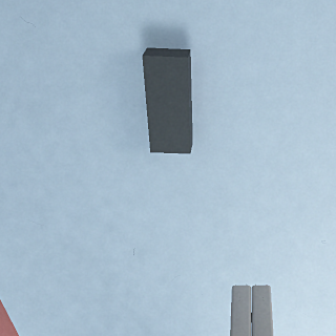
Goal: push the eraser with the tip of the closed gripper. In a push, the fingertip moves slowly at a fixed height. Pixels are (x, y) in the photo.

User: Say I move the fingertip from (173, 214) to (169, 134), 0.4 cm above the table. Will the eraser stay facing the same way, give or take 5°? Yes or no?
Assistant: Yes
